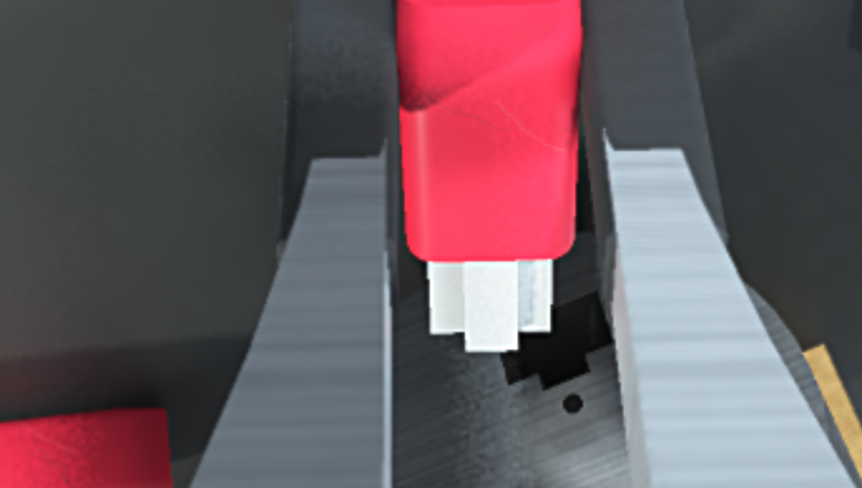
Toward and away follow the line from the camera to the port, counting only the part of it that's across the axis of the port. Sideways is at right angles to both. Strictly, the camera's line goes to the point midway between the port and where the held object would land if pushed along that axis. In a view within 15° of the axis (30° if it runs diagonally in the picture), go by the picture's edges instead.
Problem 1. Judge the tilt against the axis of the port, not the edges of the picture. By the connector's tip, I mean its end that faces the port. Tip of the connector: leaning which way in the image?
Left
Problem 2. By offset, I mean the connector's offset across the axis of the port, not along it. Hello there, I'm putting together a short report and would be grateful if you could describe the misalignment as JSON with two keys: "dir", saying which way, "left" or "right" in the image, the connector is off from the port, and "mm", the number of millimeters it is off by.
{"dir": "left", "mm": 4}
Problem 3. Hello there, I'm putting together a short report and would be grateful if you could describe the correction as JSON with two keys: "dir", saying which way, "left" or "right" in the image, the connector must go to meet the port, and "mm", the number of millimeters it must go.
{"dir": "right", "mm": 4}
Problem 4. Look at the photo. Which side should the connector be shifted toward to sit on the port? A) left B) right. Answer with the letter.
B
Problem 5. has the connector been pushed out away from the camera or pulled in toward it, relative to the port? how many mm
pulled in toward the camera, 1 mm
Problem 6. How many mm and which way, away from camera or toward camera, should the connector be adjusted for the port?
1 mm away from the camera.
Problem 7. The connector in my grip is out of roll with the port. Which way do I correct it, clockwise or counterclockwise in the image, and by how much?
Counterclockwise, by 10.1°.
